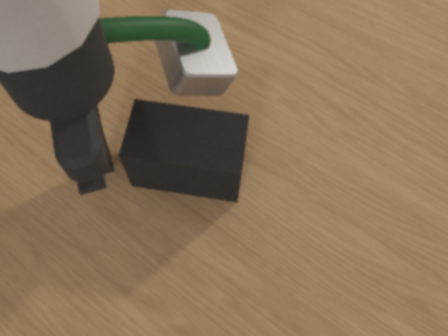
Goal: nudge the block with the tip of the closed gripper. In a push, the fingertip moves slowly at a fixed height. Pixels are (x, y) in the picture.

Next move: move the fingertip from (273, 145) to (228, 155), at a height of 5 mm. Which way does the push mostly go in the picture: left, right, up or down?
left

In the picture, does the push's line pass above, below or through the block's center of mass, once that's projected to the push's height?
Through it

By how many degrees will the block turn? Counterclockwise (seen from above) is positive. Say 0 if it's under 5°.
0
